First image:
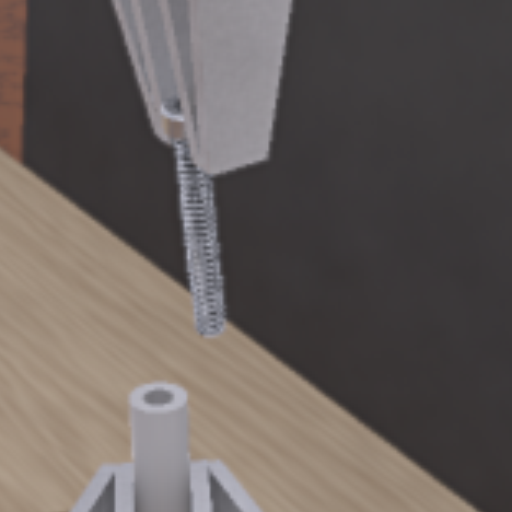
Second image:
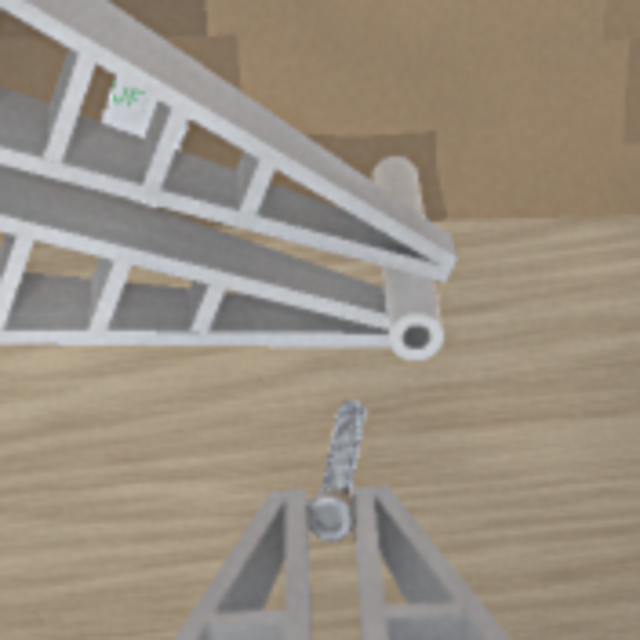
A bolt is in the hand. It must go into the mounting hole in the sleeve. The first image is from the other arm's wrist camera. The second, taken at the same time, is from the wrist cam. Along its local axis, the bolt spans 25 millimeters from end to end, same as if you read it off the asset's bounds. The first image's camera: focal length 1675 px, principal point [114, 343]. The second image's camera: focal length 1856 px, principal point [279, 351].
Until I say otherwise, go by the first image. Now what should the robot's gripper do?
Swing the bolt's rear end 4 degrees right and 9 degrees away from the camera, pivoting on its tip. Move the bolt 5.5 mm left and 6.0 mm away from the camera. Then slide it straight in.
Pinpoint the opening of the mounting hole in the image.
[158, 397]
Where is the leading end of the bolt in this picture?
[210, 329]
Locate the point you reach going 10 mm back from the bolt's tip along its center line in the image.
[201, 244]
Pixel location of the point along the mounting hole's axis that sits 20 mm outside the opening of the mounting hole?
[150, 221]
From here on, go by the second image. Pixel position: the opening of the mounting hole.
[416, 337]
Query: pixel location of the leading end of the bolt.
[352, 411]
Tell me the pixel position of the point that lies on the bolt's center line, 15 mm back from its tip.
[339, 474]
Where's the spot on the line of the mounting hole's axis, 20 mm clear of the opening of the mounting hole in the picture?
[429, 433]
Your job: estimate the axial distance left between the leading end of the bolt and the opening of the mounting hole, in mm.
11.0
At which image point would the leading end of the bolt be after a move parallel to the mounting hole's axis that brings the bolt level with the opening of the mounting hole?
[348, 359]
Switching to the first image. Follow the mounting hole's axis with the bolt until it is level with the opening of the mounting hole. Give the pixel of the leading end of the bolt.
[213, 426]
